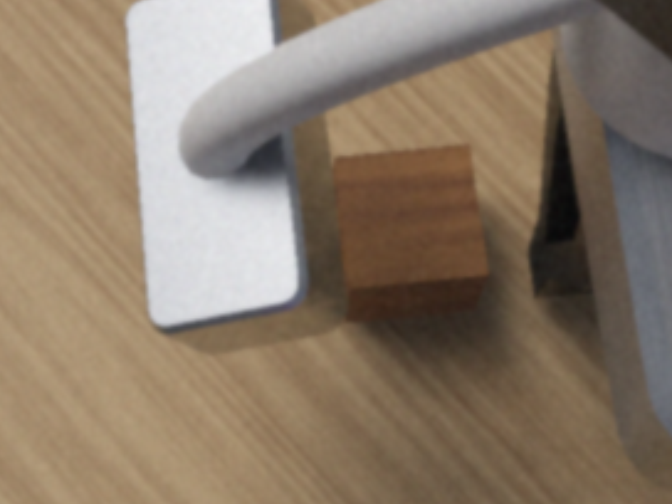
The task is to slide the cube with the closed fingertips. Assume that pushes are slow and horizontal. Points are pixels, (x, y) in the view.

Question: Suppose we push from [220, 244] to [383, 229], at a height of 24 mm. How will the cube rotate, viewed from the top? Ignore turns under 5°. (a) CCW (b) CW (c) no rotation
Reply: c

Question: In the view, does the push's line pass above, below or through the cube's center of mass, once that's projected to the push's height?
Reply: Through it

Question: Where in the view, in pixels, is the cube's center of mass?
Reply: [406, 235]

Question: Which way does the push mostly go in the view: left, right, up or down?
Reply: right
